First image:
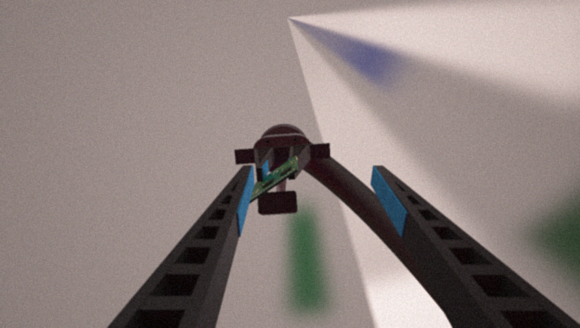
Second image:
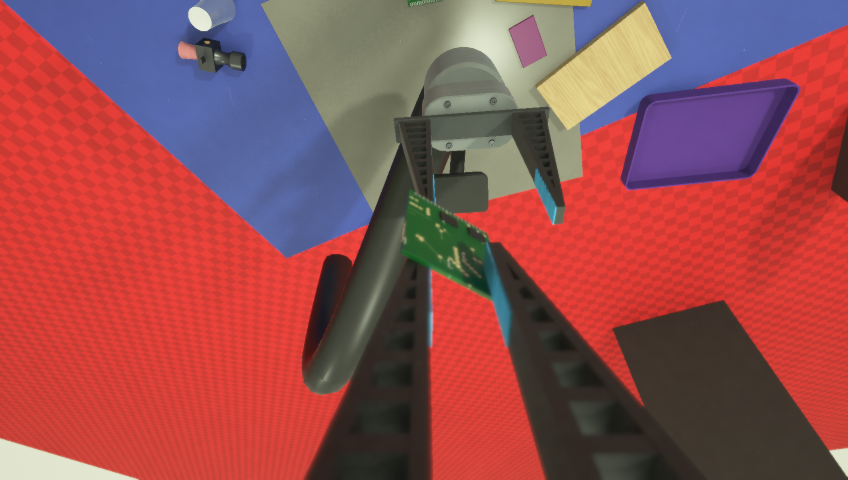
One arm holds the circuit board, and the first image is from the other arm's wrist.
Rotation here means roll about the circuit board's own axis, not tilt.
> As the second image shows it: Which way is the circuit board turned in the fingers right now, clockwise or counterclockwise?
Clockwise

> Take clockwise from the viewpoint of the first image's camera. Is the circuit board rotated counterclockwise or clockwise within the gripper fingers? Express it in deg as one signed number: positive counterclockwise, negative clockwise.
31

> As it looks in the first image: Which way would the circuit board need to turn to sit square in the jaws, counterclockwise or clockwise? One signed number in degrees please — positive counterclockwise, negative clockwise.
-31

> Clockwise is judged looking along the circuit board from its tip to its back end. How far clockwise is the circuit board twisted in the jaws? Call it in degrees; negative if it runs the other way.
-31
